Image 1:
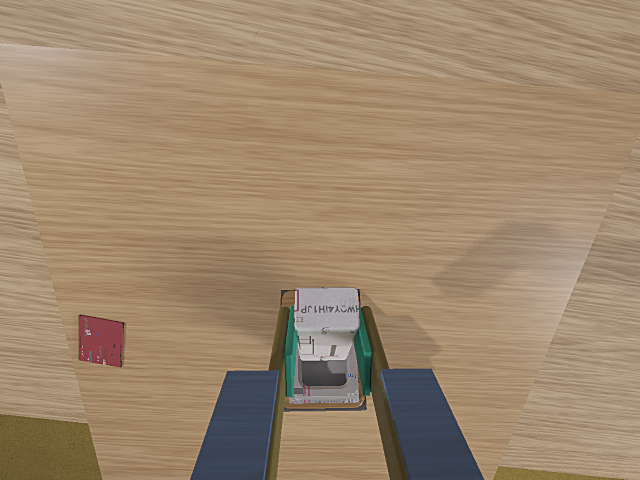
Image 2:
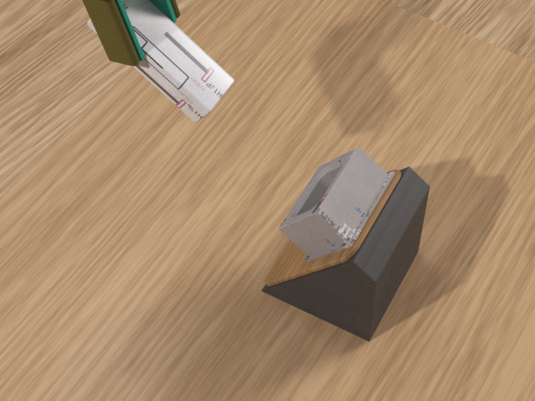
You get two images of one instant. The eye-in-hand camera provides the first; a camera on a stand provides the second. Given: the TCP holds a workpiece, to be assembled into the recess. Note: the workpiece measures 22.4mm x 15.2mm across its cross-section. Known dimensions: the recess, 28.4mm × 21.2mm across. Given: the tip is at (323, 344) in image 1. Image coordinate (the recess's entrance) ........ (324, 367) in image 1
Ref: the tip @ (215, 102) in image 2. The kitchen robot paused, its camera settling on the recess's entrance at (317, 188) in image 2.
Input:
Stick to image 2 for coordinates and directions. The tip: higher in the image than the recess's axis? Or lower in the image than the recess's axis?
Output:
lower
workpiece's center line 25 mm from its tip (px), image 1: (324, 332)
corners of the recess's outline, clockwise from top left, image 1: (301, 350), (346, 349), (348, 385), (301, 385)
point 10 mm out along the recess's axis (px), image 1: (324, 364)
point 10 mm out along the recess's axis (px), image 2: (302, 173)
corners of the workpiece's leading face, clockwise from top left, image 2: (221, 91), (235, 80), (209, 113), (196, 123)
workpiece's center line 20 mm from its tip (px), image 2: (181, 71)
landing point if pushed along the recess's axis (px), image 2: (313, 191)
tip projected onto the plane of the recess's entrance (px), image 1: (321, 364)
